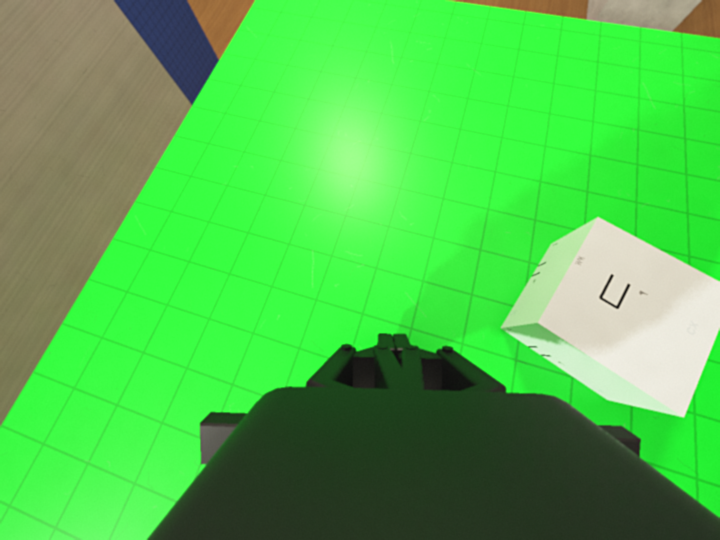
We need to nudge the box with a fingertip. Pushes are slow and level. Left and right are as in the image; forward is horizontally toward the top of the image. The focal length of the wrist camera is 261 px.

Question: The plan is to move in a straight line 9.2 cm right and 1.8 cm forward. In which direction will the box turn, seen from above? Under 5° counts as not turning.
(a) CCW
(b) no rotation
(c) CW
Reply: b

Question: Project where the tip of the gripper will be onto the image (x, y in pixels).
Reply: (569, 317)

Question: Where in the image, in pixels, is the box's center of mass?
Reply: (602, 311)

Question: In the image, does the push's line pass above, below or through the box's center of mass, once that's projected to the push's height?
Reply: Through it
